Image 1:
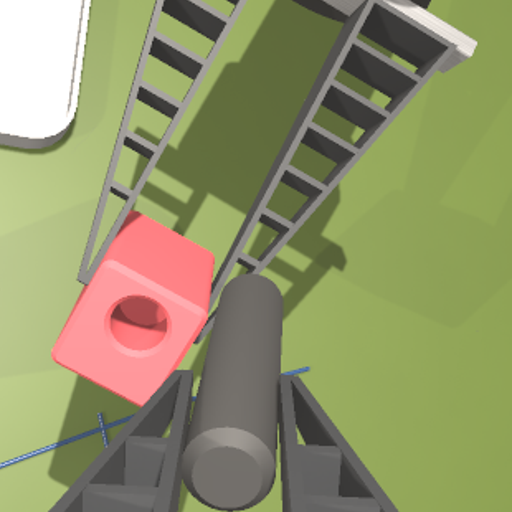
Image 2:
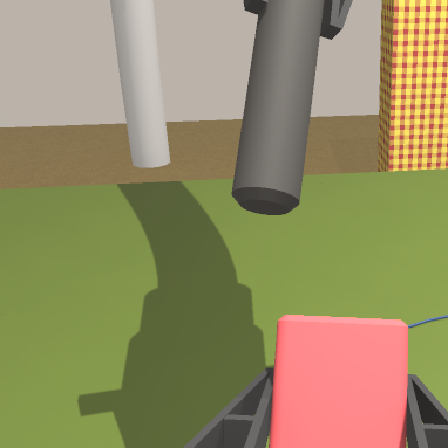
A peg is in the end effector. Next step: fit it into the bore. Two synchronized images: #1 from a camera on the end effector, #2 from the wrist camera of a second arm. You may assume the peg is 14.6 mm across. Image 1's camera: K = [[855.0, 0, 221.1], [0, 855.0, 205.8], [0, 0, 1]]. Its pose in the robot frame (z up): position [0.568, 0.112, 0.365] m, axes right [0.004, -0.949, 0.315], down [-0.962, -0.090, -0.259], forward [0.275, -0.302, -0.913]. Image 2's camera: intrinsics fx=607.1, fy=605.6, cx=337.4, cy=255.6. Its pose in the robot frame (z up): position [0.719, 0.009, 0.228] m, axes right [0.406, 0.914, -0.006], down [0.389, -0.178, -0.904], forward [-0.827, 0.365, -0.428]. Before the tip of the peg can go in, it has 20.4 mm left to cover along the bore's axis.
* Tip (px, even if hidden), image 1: [251, 300]
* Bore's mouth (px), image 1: [137, 326]
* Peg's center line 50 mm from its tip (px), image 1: [236, 407]
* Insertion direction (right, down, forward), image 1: [0.04, -0.30, 0.95]
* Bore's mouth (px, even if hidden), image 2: [340, 322]
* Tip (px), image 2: [264, 207]
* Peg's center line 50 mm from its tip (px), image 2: [292, 3]
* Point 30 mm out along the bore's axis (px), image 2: [345, 209]
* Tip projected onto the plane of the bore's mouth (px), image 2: [257, 302]
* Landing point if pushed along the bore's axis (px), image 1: [251, 268]
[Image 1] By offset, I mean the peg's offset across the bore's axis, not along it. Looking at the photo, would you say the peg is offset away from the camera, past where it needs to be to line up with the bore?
No
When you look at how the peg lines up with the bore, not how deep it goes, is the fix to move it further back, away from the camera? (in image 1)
Yes
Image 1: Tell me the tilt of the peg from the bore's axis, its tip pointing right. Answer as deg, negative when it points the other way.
+3
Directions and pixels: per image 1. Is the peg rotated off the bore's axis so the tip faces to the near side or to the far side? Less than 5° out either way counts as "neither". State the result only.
neither
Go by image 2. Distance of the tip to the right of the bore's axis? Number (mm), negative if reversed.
-19
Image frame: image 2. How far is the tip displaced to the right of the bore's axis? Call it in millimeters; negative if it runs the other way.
-19
